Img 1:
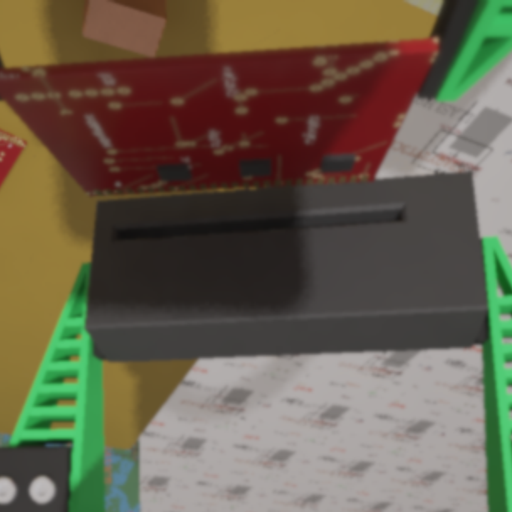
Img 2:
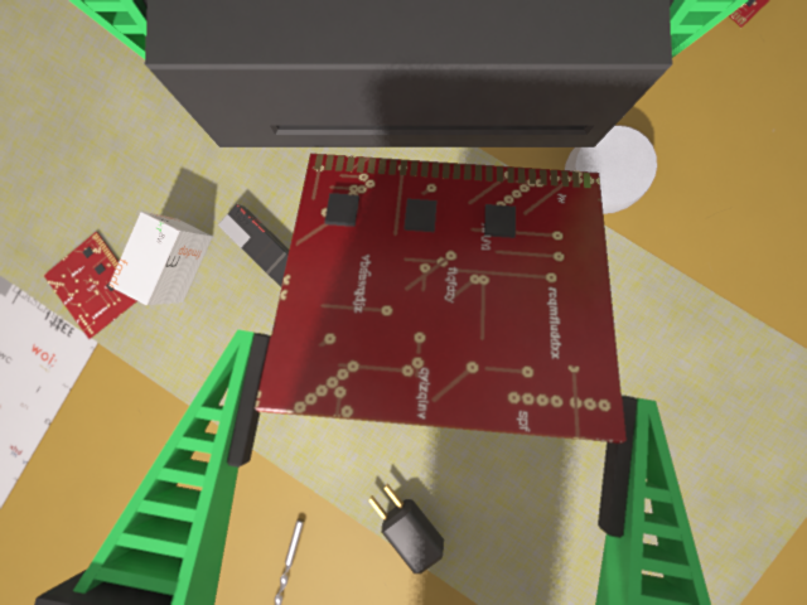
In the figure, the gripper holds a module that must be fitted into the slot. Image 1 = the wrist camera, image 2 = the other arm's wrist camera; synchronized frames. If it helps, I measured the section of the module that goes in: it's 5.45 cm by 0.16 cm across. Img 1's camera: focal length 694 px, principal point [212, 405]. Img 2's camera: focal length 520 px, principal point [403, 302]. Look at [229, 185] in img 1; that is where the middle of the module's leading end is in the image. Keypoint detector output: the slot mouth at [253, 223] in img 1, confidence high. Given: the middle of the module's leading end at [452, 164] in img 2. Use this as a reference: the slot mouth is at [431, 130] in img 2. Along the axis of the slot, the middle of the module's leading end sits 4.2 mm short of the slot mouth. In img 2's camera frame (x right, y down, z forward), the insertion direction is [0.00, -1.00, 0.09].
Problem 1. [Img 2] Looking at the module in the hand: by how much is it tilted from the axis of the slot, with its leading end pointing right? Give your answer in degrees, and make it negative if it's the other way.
3
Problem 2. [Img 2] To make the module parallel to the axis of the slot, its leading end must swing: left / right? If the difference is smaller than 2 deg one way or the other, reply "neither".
Left
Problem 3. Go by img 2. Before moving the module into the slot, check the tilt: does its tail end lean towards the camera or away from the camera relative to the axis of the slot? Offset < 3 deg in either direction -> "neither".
Towards
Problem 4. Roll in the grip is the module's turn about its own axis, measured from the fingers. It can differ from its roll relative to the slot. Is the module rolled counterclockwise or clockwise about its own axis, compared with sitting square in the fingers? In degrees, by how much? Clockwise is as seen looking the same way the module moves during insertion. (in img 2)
Counterclockwise, 1 deg
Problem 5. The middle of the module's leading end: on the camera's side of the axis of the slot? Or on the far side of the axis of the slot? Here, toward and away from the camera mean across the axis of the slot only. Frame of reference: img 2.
Far side
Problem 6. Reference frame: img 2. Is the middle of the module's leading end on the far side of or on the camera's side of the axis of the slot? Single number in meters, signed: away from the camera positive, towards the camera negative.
0.0063
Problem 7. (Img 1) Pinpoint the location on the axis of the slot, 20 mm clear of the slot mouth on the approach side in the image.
[240, 153]
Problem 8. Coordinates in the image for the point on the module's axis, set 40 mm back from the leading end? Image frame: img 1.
[212, 94]
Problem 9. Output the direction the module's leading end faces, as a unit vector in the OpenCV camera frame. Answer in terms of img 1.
[0.08, -0.01, 1.00]
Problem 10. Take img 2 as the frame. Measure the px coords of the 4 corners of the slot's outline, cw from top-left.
[274, 126], [589, 126], [584, 133], [278, 133]
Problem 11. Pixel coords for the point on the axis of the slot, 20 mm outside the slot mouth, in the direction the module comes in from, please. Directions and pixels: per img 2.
[432, 240]
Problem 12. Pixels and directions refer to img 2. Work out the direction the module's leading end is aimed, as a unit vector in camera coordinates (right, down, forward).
[0.09, -0.90, 0.44]
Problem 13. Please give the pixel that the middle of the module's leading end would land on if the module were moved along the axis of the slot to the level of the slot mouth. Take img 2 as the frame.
[452, 143]
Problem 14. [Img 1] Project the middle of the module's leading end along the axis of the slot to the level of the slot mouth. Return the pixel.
[232, 198]
